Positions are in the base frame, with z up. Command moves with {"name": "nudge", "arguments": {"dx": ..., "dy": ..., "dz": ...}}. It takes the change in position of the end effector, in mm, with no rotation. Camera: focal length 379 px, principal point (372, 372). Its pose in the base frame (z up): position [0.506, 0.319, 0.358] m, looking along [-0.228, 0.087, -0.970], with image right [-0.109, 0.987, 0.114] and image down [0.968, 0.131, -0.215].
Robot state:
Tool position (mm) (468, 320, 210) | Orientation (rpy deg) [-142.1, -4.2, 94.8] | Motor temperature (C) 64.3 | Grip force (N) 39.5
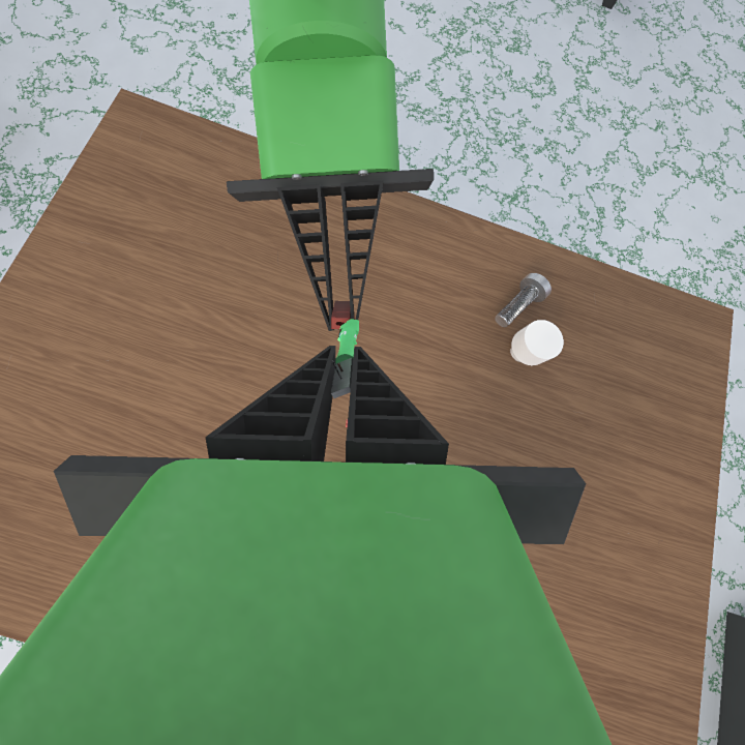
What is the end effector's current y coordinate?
320

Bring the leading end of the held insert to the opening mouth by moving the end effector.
{"name": "nudge", "arguments": {"dx": 2, "dy": -5, "dz": -3}}

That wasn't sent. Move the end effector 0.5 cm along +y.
{"name": "nudge", "arguments": {"dx": 0, "dy": 5, "dz": 0}}
